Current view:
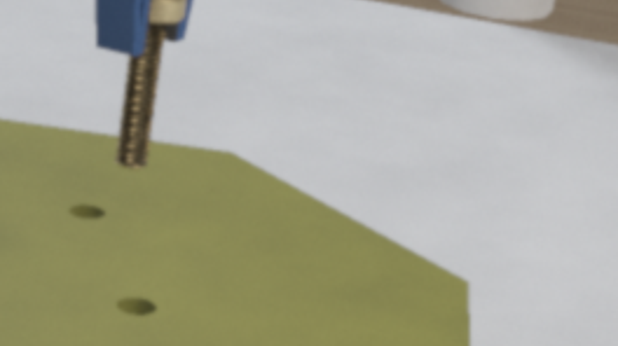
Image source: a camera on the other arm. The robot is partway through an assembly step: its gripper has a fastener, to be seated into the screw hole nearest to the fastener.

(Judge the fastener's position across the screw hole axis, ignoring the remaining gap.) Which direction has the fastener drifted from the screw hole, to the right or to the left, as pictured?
It has drifted to the left.

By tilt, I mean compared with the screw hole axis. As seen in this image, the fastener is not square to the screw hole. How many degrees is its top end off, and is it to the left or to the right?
2 degrees, to the right

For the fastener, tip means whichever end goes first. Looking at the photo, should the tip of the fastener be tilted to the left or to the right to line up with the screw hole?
To the right.

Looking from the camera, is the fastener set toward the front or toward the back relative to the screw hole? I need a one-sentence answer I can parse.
It is set toward the back.

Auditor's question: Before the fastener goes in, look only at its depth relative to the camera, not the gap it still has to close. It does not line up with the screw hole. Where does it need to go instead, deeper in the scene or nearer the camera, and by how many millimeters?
Nearer the camera, 5.0 mm
